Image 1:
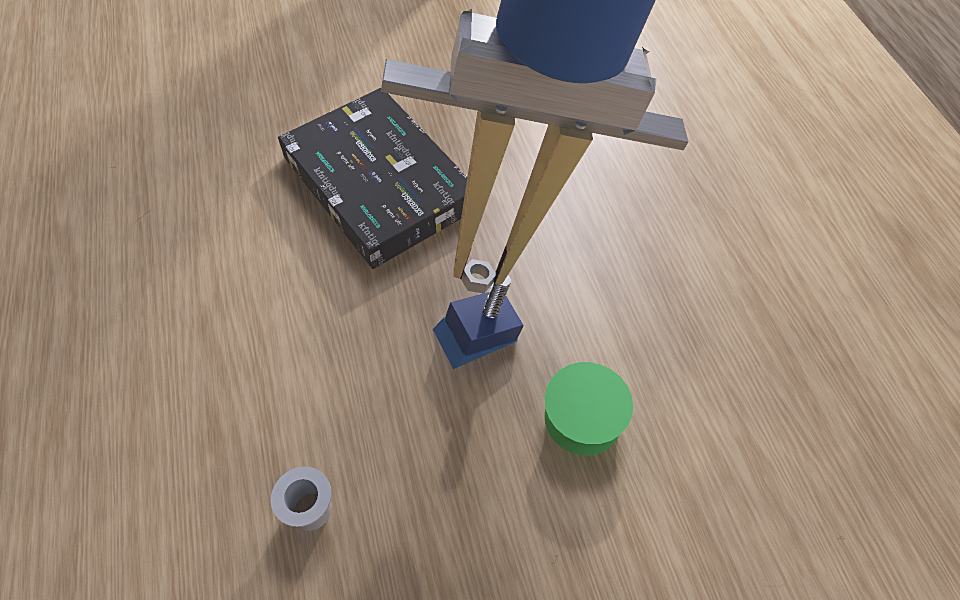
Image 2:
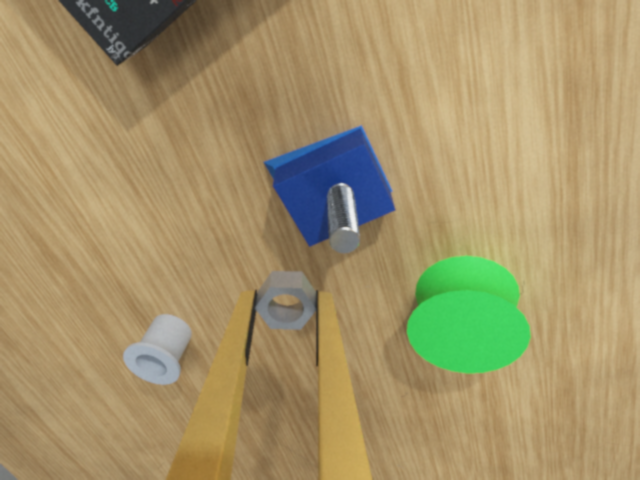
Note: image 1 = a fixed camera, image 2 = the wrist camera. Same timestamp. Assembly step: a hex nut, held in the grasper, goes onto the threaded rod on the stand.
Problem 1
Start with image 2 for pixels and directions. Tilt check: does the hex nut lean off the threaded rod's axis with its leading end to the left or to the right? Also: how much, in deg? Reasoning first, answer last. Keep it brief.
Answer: Leading end at (287, 291)
10 mm back along its center line: (285, 312)
If it were straight, that would be at (285, 312)
The difference has a component of 0.1 px to the left
At about 3.37 px/mm, that's 0.1 / 3.37 = 0.0 mm
Its back end leans asin(0.0 / 10) = 0° that way
Answer: 0°
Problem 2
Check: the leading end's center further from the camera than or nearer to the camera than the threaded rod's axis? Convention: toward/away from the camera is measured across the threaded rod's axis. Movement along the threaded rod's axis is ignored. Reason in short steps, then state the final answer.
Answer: Image 2: leading end at (287, 291), threaded rod at (344, 241)
Image 1: leading end at (476, 281), threaded rod at (503, 279)
Let g be the gap along the axis, d the offset away from image 2's camera, and s the offset to the right in image 2
s ≈ -18.2 mm
In image 2 it looks 14.1 mm out along the axis: 0.53 g + 0.84 d + 0.09 s = 14.1
In image 1 it looks -6.6 mm out along the axis: 0.66 g - 0.71 d + 0.23 s = -6.6
Solving: g = 9.8 mm, d = 12.5 mm
Answer: Further
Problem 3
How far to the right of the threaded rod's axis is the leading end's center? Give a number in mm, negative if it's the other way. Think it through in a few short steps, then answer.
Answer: Leading end at (287, 291), threaded rod at (344, 241)
Gap along the axis ≈ 9.9 mm
Pushed straight on, it lands at (288, 273)
Its miss has a component of 56.1 px to the left
Scale that way ≈ 3.09 px/mm
Offset = 56.1 / 3.09 = 18.2 mm
Answer: -18.2
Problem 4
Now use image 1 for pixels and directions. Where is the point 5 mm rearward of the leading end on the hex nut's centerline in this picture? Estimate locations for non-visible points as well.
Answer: (478, 275)
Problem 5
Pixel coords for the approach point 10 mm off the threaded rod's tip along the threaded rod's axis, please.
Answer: (507, 268)
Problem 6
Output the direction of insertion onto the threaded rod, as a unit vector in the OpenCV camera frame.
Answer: [-0.22, 0.60, 0.77]
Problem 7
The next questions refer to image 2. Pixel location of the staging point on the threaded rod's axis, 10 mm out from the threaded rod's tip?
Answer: (346, 258)
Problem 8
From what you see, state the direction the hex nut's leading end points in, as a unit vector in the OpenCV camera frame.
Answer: [-0.01, -0.52, 0.85]
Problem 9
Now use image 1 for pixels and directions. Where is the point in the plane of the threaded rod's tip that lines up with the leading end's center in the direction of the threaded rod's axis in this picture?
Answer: (472, 292)
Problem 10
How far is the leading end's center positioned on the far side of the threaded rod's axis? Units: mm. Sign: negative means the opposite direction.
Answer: -17.2
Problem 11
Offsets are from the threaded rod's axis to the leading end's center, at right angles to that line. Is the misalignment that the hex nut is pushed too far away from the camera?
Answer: No
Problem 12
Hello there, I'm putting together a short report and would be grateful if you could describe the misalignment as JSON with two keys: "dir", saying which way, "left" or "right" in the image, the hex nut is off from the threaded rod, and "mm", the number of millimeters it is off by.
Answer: {"dir": "left", "mm": 13.8}
